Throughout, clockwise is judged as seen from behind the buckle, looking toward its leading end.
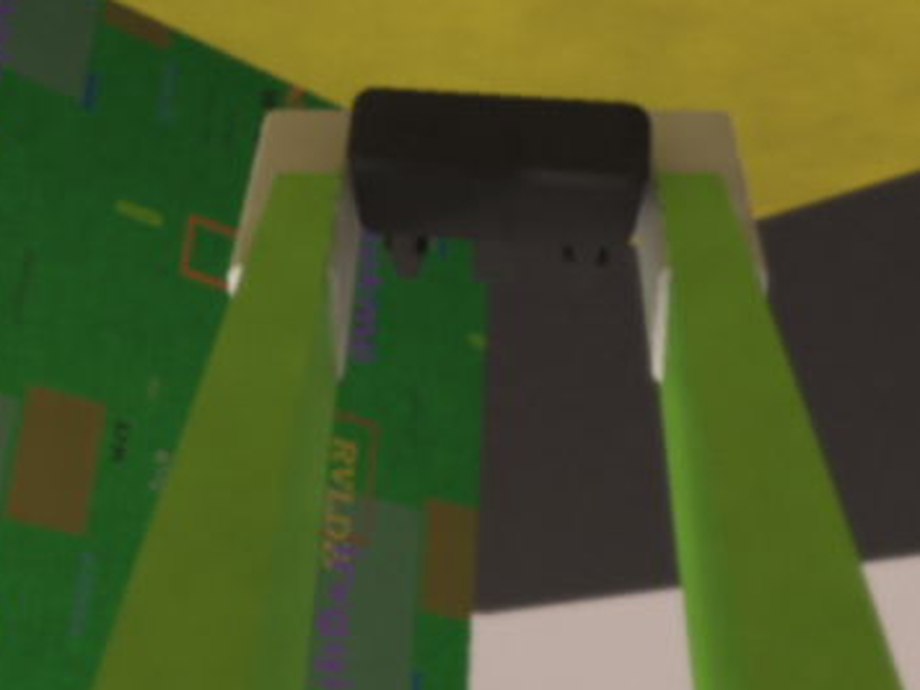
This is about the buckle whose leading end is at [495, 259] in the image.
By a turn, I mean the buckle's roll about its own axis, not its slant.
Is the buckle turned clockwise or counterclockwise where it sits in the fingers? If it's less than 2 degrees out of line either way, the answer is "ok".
clockwise
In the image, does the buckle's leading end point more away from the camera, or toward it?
away
